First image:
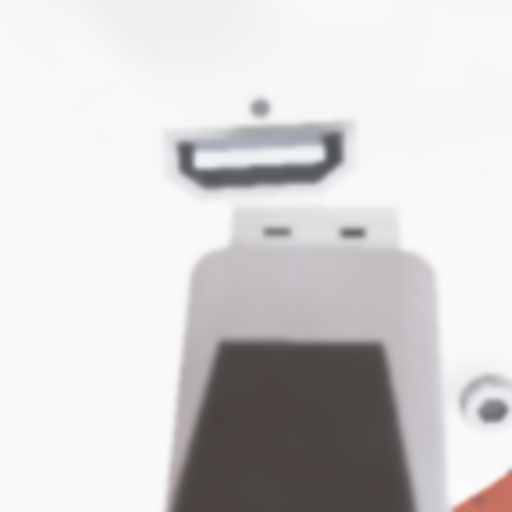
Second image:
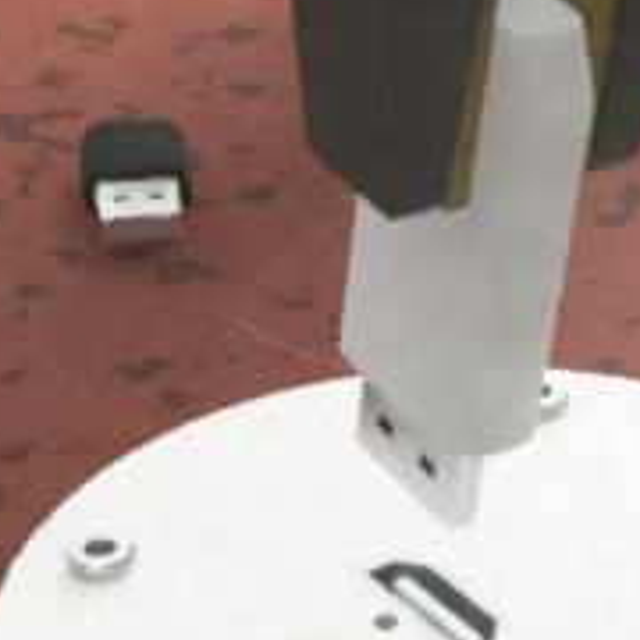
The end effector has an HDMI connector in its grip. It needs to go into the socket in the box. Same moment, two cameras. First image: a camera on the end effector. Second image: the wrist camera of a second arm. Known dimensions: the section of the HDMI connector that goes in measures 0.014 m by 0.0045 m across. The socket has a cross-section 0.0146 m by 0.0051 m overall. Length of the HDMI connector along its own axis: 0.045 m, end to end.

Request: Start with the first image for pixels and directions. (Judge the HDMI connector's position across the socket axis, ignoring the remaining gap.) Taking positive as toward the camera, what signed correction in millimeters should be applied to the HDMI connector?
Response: +2 mm
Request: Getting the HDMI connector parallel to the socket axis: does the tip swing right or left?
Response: Left
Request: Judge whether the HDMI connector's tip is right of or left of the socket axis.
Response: Right
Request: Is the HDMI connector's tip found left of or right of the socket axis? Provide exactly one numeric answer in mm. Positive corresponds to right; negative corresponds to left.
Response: 3
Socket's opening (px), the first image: (261, 161)
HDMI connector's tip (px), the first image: (315, 226)
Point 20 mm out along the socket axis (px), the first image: (283, 283)
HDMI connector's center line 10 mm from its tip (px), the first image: (313, 295)
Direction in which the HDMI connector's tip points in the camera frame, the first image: [0.01, -0.52, 0.85]
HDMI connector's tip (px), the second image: (422, 480)
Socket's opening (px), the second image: (438, 602)
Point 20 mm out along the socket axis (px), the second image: (439, 397)
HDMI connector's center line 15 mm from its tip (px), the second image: (444, 331)
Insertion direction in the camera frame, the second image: [0.01, 0.89, 0.46]
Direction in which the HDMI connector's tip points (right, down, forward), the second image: [-0.11, 0.85, 0.52]
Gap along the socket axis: 10 mm
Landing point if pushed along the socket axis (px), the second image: (421, 578)
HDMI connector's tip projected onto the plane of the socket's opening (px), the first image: (303, 168)
